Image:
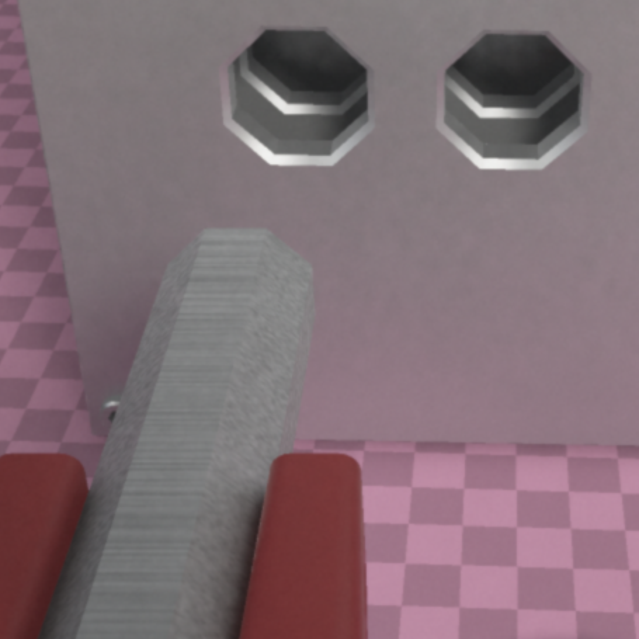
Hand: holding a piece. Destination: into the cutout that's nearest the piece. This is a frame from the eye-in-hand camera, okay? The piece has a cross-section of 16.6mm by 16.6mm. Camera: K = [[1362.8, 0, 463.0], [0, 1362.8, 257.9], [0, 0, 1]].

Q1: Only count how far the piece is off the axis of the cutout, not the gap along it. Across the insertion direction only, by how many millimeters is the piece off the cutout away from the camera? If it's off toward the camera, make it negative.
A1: +8.5 mm

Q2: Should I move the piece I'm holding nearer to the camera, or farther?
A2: I should move it nearer.

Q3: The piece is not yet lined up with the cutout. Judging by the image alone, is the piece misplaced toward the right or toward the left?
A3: Toward the left
